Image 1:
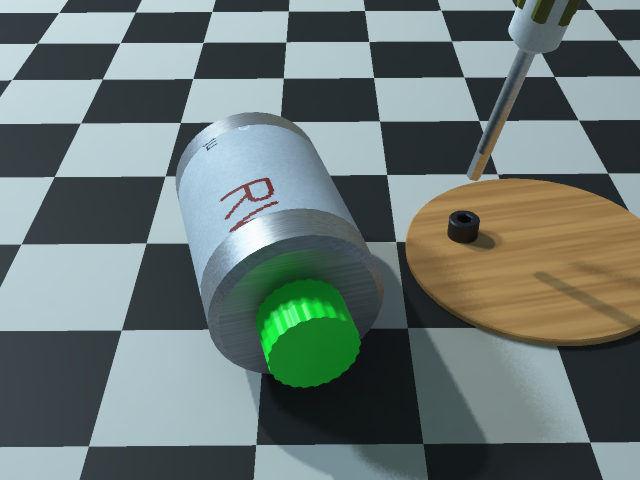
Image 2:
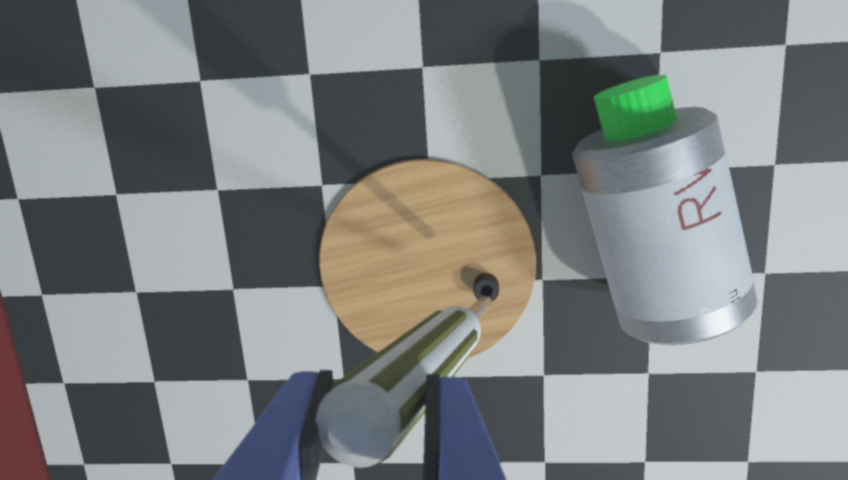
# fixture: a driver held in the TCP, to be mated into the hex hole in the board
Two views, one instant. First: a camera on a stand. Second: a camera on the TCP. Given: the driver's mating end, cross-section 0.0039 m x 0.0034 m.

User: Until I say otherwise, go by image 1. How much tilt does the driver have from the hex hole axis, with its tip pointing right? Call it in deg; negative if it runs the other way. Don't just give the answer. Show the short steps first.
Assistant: Tip at (473, 176)
30 mm back along its center line: (510, 89)
If it were straight, that would be at (487, 71)
The difference has a component of 25.3 px right
At about 4.28 px/mm, that's 25.3 / 4.28 = 5.9 mm
Its back end leans asin(5.9 / 30) = 11° that way, so its tip points left
Answer: -11
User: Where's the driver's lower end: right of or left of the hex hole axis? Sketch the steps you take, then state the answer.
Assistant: Tip at (473, 176), hex hole at (464, 218)
Gap along the axis ≈ 15.4 mm
Pushed straight in, it lands at (466, 223)
Its miss has a component of 2.9 px right
Scale that way ≈ 3.65 px/mm
Offset = 2.9 / 3.65 = 0.8 mm
Answer: Right
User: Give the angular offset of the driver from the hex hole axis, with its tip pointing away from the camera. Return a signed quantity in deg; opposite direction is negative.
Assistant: 12
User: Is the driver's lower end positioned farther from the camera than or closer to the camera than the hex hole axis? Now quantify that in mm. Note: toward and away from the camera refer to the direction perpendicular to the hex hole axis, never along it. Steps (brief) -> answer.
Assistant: Image 1: tip at (473, 176), hex hole at (464, 218)
Image 2: tip at (485, 302), hex hole at (486, 291)
Let g be the gap along the axis, d the offset away from image 1's camera, and s the offset to the right in image 1
s ≈ 0.8 mm
In image 1 it looks 11.2 mm out along the axis: 0.82 g + 0.57 d = 11.2
In image 2 it looks 3.3 mm out along the axis: 0.37 g + 0.91 d - 0.18 s = 3.3
Solving: g = 15.4 mm, d = -2.5 mm
Answer: 2.5 mm closer
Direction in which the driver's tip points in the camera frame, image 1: [-0.14, 0.61, 0.78]
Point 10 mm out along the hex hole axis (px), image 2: (486, 303)
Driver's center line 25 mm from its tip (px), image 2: (471, 315)
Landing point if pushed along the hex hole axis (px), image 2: (485, 283)
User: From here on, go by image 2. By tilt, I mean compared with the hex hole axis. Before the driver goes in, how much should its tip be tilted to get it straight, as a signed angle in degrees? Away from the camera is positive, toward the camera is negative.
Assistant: -14°
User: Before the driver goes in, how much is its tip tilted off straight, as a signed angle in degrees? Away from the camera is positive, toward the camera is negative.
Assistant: +14°
